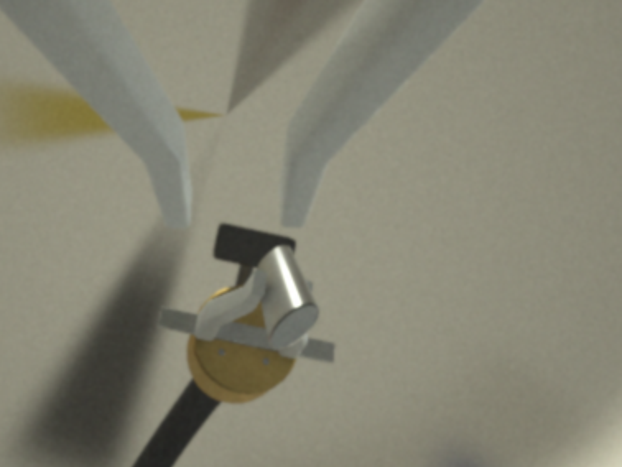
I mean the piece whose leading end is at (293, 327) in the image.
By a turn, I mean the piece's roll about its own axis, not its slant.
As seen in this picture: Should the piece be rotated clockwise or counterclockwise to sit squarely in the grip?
Counterclockwise
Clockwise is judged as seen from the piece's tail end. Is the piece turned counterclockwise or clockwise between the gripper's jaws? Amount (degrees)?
Counterclockwise, 31°
